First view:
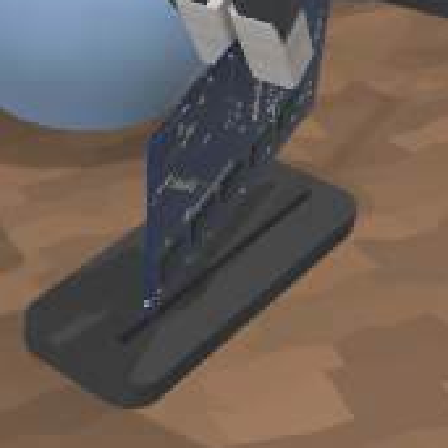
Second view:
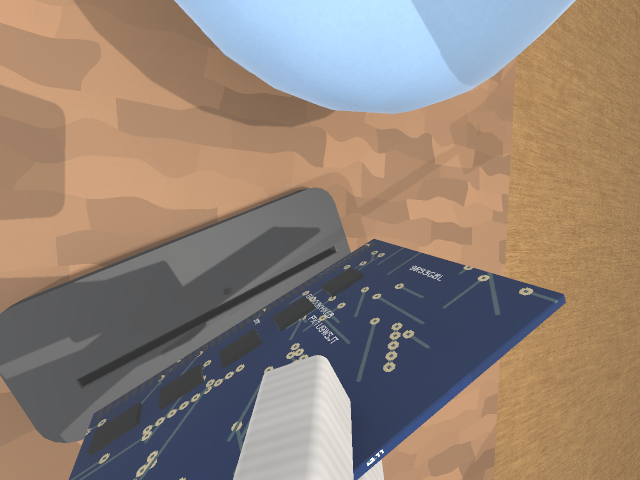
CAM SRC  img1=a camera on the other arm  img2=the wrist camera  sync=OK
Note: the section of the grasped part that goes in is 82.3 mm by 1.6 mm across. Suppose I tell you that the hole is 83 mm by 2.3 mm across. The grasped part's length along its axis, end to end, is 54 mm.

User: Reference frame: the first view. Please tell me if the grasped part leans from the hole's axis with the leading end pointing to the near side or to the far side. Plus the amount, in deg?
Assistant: far side, 11 degrees
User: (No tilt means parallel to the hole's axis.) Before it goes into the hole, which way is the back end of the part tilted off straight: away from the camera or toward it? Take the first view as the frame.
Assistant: The back end is tilted 11° toward the camera.
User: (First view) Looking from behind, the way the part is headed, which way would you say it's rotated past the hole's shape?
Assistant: Counterclockwise.
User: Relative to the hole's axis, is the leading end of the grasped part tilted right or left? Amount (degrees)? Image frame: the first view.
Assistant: right, 3 degrees
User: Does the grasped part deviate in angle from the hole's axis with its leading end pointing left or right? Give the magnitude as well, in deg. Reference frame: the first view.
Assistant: right, 3 degrees
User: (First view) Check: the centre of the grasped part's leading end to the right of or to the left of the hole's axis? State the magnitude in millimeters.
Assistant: right, 0.3 mm
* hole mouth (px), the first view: (224, 259)
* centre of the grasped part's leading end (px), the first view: (234, 204)
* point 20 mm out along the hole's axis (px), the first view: (235, 195)
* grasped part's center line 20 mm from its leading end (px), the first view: (241, 144)
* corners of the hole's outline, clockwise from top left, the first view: (119, 336), (306, 189), (313, 193), (127, 341)
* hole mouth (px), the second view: (231, 303)
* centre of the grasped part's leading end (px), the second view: (252, 317)
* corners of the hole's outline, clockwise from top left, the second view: (83, 376), (332, 247), (334, 253), (88, 384)
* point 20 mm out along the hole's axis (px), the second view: (254, 319)
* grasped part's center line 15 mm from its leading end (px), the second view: (265, 342)
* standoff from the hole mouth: 17.1 mm
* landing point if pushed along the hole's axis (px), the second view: (232, 304)
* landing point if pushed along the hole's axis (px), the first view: (225, 259)
